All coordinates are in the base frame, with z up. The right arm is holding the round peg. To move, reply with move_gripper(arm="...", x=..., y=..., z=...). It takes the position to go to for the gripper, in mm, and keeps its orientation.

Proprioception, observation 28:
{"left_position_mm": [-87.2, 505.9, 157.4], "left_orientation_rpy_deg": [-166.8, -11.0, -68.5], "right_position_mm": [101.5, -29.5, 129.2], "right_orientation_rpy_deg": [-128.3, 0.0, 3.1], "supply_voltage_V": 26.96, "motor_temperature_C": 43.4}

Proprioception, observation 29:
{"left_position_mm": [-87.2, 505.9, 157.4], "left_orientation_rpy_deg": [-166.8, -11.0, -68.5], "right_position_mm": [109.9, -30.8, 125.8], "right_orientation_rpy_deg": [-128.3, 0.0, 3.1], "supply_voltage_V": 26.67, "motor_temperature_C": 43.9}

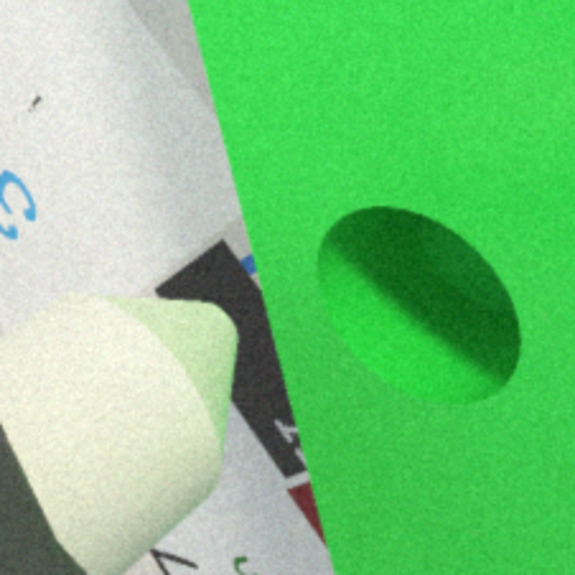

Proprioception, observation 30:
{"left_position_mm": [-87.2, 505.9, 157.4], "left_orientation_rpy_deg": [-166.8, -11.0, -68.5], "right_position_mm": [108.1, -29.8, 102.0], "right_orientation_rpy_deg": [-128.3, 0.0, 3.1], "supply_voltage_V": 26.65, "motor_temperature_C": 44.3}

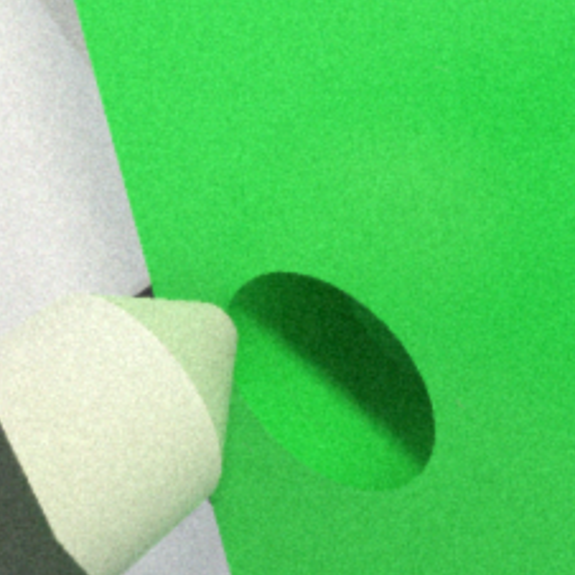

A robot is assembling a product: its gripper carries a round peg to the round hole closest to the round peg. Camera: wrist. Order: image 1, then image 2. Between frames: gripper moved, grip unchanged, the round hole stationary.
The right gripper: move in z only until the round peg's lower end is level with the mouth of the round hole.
move_gripper(arm="right", x=108.1, y=-29.8, z=99.1)
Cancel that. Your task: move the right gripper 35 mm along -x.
move_gripper(arm="right", x=73.1, y=-29.8, z=102.0)
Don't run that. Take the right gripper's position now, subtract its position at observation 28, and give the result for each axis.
[6.6, -0.3, -27.2]
